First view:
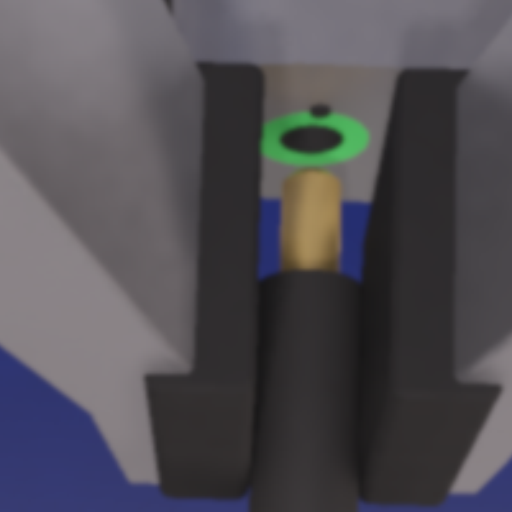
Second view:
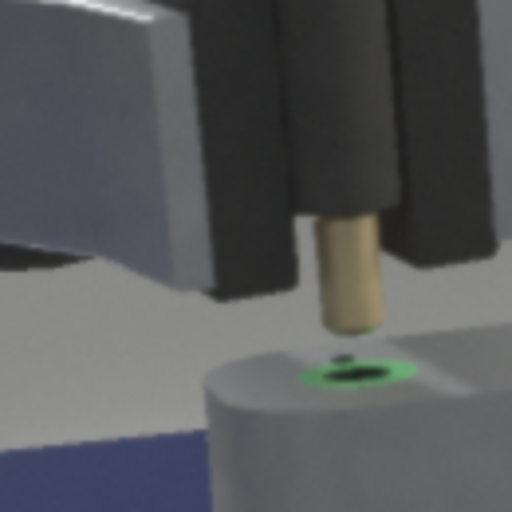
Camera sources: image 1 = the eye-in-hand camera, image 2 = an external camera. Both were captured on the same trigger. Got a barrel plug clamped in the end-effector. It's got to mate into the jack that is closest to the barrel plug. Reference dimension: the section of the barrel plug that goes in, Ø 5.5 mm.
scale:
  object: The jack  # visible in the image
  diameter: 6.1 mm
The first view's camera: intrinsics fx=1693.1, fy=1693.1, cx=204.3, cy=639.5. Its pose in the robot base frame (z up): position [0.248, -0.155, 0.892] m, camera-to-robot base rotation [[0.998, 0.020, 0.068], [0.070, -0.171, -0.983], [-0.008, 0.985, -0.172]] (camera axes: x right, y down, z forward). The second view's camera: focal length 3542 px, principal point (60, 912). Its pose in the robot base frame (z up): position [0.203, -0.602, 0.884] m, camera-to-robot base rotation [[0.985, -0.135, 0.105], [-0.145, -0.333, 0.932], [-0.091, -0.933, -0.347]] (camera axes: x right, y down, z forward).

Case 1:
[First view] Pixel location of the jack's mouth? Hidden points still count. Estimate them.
(311, 139)
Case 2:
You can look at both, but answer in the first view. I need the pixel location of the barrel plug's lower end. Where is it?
(311, 176)
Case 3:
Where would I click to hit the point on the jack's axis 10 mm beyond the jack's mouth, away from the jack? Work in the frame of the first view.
(311, 240)
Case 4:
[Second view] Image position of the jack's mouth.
(357, 374)
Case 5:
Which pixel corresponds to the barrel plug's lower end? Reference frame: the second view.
(354, 331)
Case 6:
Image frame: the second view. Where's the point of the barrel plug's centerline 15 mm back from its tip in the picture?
(339, 158)
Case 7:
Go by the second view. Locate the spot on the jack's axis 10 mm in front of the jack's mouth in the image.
(350, 260)
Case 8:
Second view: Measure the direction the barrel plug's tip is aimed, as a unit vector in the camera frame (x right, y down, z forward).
[0.12, 0.93, 0.36]
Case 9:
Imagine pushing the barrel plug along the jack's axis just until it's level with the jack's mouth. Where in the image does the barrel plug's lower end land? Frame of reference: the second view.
(357, 374)
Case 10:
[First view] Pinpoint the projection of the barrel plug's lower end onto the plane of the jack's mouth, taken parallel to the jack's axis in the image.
(311, 138)
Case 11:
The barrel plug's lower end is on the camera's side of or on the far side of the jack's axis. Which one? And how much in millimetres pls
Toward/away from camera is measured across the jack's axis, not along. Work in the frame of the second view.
0.1 mm to the far side
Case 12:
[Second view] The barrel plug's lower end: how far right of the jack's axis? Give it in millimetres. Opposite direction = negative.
0.0
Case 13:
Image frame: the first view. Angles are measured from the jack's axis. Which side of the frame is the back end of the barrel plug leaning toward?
Left
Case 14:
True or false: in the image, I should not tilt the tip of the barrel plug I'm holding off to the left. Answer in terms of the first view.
False
